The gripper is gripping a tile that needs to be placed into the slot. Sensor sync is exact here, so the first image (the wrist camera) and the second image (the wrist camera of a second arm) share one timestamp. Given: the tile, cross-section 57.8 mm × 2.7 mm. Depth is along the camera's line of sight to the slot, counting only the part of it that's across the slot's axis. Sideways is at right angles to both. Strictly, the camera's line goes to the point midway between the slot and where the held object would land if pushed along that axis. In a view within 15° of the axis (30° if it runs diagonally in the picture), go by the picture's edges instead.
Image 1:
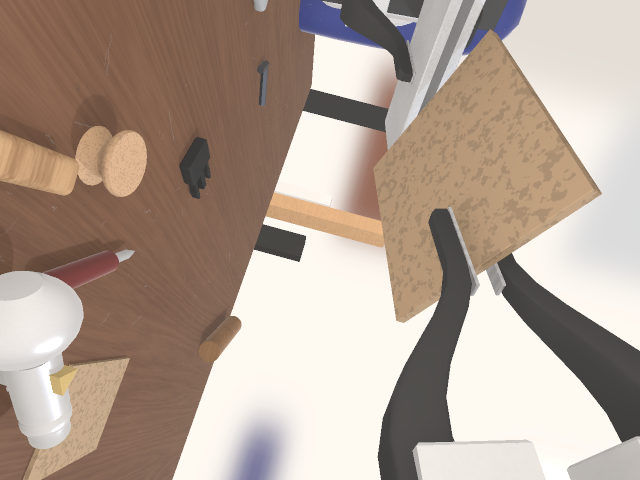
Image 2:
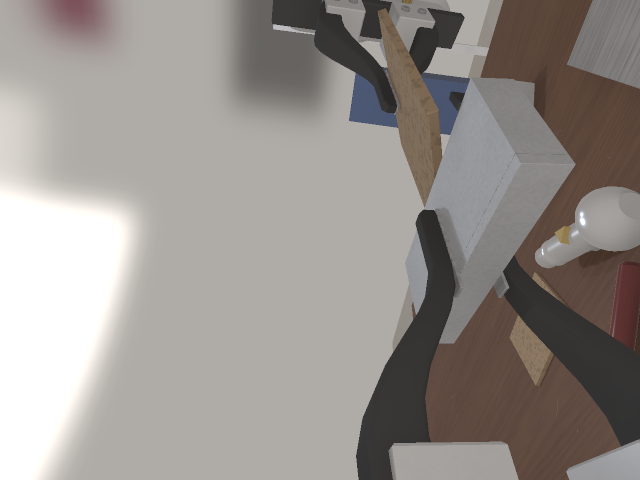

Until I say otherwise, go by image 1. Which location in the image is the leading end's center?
[425, 110]
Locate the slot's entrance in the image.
[431, 92]
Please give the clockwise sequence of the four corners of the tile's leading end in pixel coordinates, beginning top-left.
[490, 28], [496, 33], [378, 170], [373, 167]
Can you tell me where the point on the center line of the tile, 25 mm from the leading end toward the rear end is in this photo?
[441, 159]
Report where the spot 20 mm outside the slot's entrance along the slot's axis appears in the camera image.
[440, 129]
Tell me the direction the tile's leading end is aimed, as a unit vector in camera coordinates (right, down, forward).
[-0.01, -0.78, 0.62]
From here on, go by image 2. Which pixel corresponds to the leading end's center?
[440, 196]
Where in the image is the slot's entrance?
[446, 190]
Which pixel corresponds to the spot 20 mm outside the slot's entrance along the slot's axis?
[431, 147]
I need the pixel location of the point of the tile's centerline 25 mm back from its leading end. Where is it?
[419, 145]
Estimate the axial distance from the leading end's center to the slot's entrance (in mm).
3
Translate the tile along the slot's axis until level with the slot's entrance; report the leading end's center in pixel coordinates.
[443, 203]
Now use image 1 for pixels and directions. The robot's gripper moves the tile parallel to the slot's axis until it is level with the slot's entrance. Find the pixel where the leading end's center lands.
[424, 105]
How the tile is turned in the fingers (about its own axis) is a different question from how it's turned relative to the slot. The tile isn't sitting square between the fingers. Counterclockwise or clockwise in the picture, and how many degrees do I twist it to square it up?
Counterclockwise, 26.8°
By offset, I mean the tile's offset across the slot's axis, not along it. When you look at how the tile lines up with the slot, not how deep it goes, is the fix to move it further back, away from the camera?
No
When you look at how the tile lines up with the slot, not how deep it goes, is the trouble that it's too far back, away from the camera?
Yes
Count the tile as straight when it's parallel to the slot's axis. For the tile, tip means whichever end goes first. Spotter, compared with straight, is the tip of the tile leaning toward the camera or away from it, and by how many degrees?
Toward the camera, 1.6°
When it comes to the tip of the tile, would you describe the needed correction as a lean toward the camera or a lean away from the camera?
Away
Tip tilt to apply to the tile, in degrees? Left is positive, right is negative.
-2.9°
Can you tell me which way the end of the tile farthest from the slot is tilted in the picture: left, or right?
Right
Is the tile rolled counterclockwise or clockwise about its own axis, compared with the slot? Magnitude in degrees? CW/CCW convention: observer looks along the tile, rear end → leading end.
20.1° clockwise
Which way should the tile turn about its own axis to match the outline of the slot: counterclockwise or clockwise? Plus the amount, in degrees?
20.1° counterclockwise
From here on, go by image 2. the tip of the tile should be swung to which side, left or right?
left
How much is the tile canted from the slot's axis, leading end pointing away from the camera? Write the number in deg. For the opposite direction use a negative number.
1.8
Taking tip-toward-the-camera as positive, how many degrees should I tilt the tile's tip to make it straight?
1.8 degrees
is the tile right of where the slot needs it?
no
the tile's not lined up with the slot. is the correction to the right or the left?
to the right
